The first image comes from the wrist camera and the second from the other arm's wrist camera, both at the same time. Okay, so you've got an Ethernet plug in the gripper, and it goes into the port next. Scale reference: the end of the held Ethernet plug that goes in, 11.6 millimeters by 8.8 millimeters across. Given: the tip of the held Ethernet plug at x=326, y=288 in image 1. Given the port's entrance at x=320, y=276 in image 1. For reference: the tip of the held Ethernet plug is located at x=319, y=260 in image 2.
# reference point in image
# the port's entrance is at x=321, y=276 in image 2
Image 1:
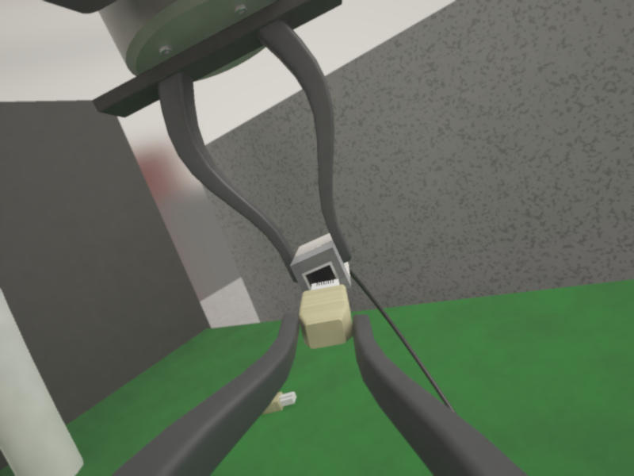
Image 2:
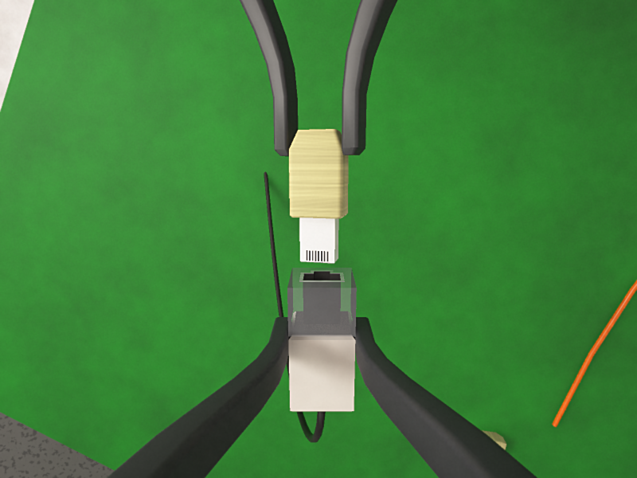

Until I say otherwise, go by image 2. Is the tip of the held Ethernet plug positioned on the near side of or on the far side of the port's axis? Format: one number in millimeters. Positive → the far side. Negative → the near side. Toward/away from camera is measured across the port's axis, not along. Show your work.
Image 2: leading end at x=319, y=260, port at x=321, y=276
Image 1: leading end at x=326, y=288, port at x=320, y=276
Let g be the gap along the axis, d the offset away from image 2's camera, and s the offset to the right in image 2
s ≈ -0.8 mm
In image 2 it looks 5.6 mm out along the axis: 0.94 g + 0.33 d = 5.6
In image 1 it looks 4.6 mm out along the axis: 0.28 g + 0.8 d + 0.52 s = 4.6
Solving: g = 4.3 mm, d = 4.8 mm
Final answer: 4.8
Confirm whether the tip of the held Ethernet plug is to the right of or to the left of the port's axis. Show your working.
Leading end at x=319, y=260, port at x=321, y=276
Gap along the axis ≈ 4.2 mm
Pushed straight in, it lands at x=319, y=272
Its miss has a component of 2.4 px left
Scale that way ≈ 3.0 px/mm
Offset = 2.4 / 3.0 = 0.8 mm
Final answer: Left
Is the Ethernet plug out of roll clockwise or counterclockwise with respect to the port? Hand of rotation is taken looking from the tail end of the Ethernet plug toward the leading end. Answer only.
Clockwise
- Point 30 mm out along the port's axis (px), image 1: x=317, y=299
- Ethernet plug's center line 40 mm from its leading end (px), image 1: x=325, y=331
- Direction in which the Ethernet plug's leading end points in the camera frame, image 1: [0.02, -0.23, 0.97]
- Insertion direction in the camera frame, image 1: [0.04, -0.18, 0.98]
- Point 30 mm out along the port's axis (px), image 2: x=321, y=184
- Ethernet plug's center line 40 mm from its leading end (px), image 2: x=319, y=137
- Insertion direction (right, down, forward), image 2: [0.00, 0.97, 0.23]
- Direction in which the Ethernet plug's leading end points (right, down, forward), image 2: [0.00, 0.98, 0.18]
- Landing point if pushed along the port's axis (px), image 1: x=326, y=285
